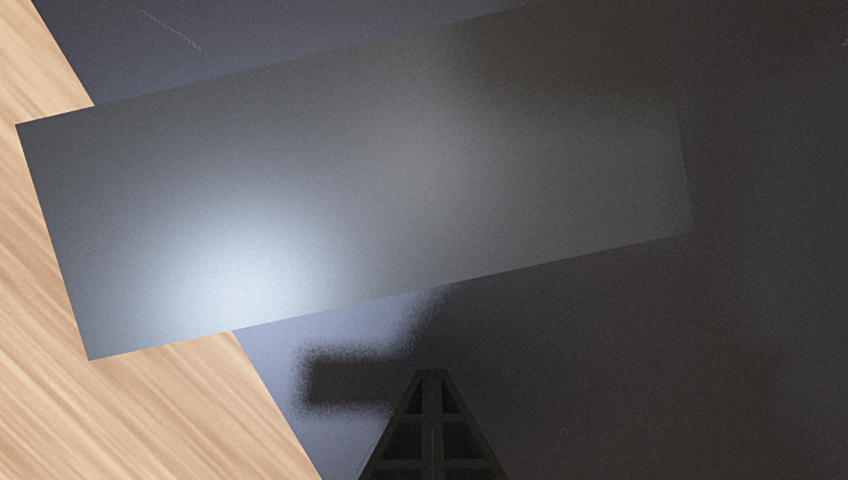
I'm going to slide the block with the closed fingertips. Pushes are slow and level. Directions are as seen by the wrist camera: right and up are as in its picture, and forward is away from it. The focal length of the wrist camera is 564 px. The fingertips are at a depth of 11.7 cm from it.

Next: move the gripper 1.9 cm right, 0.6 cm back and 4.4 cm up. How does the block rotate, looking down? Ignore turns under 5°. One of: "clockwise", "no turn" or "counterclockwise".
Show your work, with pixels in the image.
The push goes from (431, 396) to (527, 180).
In the image, it goes mostly up.
The center of mass is at (370, 175). Projected to the push's height, it's at (366, 176).
The push's line passes right of the center of mass.
Pushing up, right of the center of mass, turns it counterclockwise.
Answer: counterclockwise
